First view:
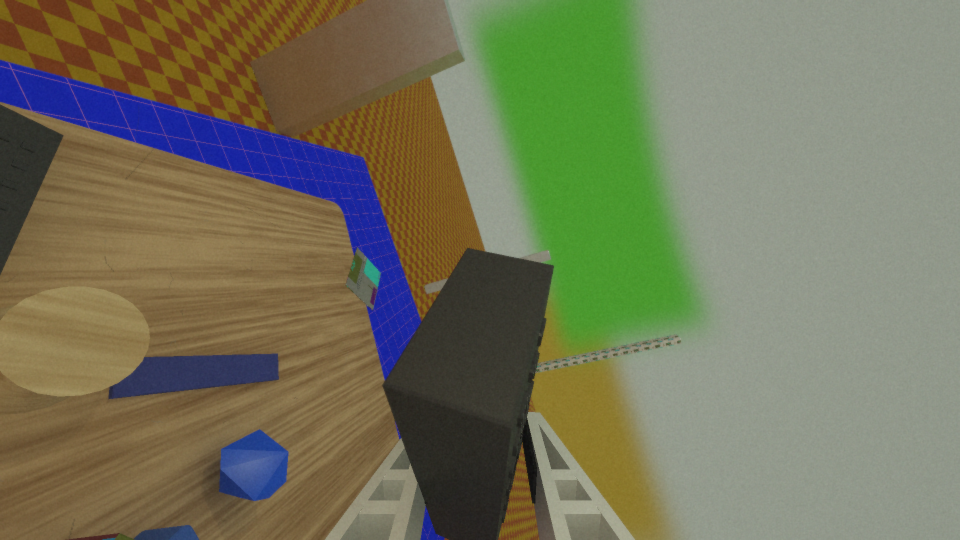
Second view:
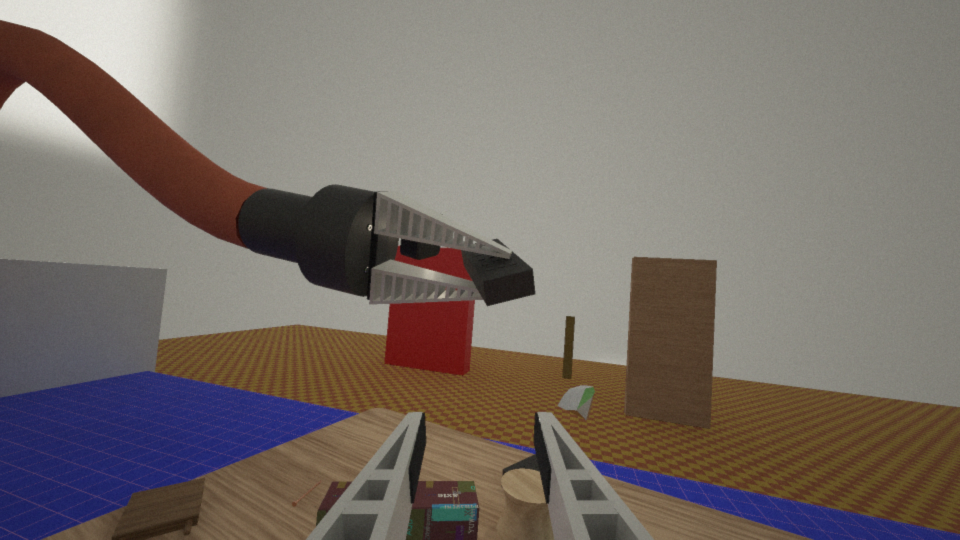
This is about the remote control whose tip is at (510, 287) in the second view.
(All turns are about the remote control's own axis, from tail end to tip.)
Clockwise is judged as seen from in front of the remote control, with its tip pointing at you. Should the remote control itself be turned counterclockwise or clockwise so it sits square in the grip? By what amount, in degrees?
clockwise, 19°
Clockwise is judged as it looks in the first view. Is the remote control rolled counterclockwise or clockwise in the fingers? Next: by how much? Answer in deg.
clockwise, 19°
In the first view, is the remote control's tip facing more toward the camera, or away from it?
away
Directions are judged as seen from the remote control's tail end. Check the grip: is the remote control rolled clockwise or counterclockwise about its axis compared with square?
clockwise
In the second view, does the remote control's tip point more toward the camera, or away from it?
toward
